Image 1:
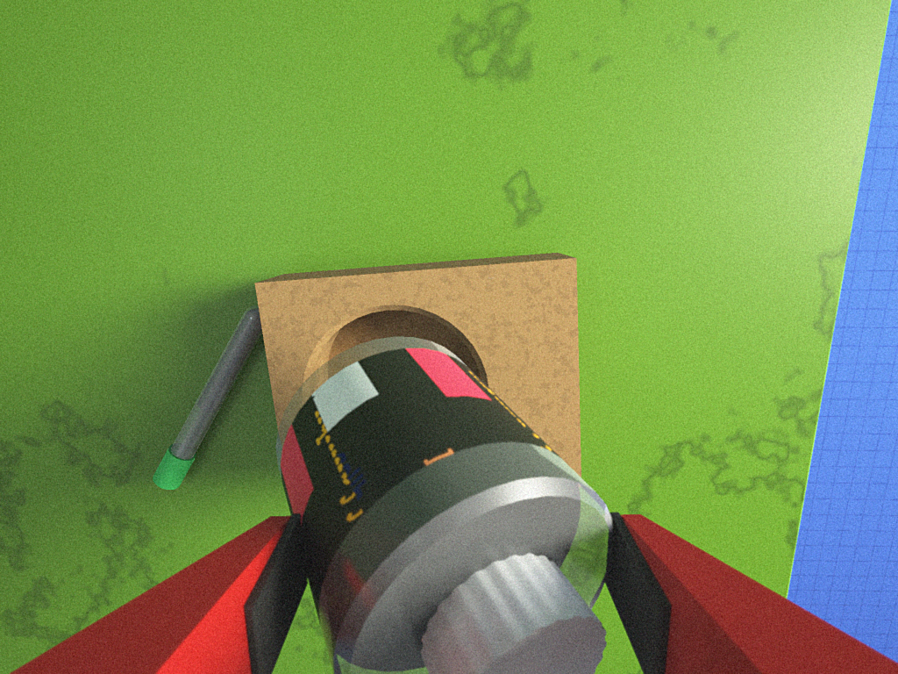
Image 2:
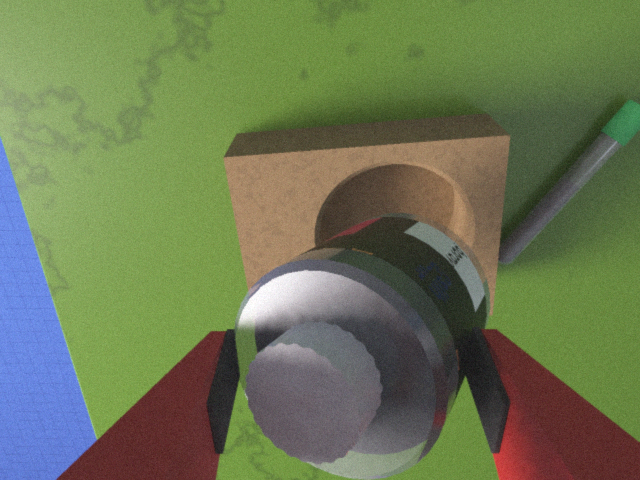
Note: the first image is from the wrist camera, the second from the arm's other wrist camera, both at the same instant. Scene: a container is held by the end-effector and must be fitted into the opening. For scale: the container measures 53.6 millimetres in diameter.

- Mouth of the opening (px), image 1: [395, 397]
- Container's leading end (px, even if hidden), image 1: [382, 428]
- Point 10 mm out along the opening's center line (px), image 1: [392, 408]
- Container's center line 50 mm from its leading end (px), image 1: [472, 579]
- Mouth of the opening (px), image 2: [394, 236]
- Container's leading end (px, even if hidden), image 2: [404, 293]
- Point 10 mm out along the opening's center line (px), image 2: [397, 249]
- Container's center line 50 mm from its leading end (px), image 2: [340, 361]
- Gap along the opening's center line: 33 mm
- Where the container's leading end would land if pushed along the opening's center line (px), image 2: [393, 243]
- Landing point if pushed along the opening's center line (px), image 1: [395, 388]
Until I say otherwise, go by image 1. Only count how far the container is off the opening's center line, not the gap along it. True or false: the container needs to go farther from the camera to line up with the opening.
True
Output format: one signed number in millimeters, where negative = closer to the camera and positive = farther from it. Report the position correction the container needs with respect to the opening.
3
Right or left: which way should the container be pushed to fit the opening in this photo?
It should be pushed to the right.
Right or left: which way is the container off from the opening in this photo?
It's off to the left.
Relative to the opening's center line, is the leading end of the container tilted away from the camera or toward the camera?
Toward
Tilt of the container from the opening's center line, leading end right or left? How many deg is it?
Left, 29°
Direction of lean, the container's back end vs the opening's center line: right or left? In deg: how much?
Right, 29°
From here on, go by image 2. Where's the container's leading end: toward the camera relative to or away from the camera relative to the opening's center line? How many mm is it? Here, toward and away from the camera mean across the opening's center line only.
Away, 3 mm
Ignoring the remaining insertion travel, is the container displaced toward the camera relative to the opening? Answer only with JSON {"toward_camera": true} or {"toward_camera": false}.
{"toward_camera": false}
